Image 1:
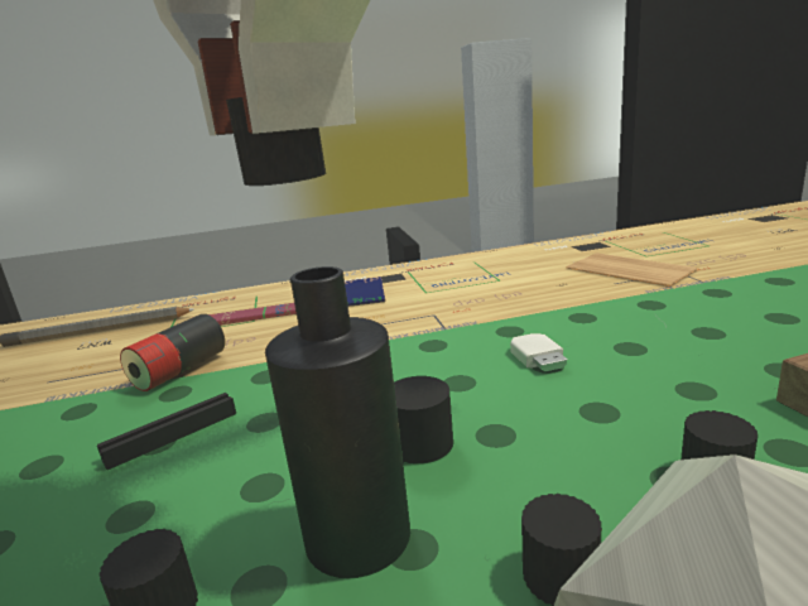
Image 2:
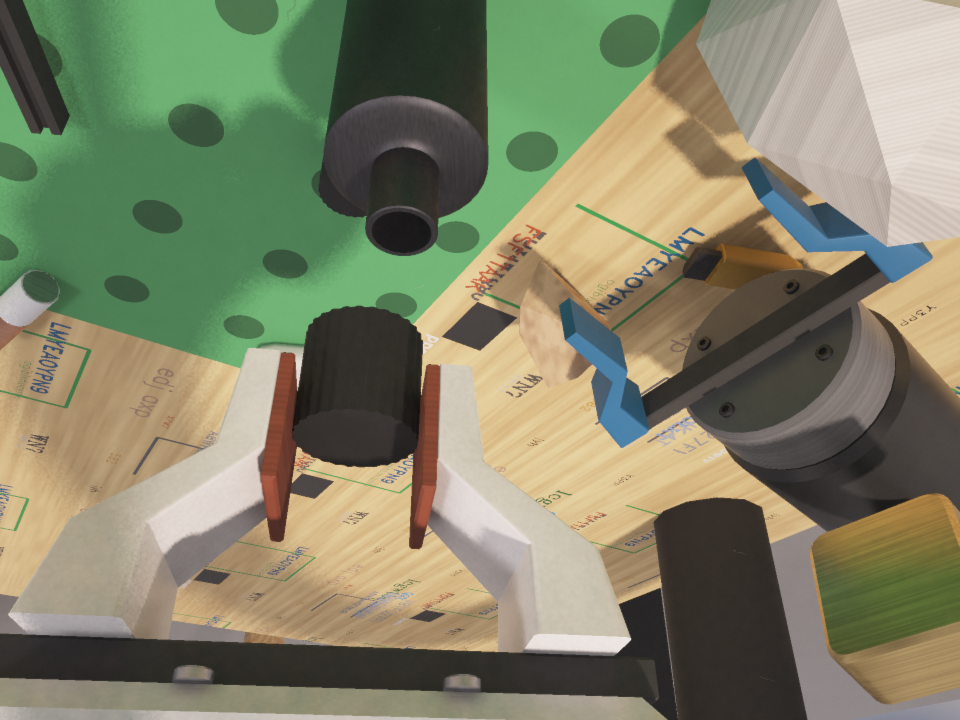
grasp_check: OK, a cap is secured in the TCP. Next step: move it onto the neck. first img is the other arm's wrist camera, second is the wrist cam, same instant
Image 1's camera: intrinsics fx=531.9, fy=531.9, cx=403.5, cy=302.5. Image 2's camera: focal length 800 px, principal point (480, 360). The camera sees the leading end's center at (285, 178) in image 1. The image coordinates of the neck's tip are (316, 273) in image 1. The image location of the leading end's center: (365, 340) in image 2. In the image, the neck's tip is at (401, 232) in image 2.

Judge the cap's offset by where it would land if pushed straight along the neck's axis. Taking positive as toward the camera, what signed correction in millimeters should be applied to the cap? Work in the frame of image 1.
+3.9 mm

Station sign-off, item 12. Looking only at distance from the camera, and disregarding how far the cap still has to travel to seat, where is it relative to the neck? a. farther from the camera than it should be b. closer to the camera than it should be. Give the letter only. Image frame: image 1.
a

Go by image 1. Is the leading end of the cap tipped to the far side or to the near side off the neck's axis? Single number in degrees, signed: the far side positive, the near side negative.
0

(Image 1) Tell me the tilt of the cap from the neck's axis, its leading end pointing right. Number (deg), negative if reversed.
+1

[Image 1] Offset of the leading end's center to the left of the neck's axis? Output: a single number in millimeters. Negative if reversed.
+4.0

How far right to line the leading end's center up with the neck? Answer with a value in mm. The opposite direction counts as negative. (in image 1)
+4.0
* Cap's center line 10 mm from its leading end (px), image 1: (278, 138)
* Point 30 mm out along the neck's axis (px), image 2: (392, 357)
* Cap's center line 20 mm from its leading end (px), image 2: (355, 438)
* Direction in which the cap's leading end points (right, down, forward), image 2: [0.00, -0.84, 0.55]
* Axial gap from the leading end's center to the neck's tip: 25.4 mm
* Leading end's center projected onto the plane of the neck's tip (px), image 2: (375, 237)
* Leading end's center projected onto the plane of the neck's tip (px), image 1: (301, 272)
